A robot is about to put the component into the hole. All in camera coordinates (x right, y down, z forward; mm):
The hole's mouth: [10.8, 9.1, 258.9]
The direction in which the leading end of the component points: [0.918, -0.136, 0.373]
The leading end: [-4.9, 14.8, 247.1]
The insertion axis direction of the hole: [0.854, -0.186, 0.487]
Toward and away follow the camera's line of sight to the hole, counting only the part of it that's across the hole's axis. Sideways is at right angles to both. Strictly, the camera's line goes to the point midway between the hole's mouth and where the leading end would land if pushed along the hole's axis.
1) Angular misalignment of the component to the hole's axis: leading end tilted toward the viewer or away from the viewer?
Toward
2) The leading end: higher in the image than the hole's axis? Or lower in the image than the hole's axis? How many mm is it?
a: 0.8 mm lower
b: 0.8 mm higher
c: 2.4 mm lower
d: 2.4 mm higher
c
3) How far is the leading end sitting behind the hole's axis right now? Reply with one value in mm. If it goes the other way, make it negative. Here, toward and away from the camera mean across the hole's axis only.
-2.1
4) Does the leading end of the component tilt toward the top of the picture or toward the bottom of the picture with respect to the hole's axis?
Down
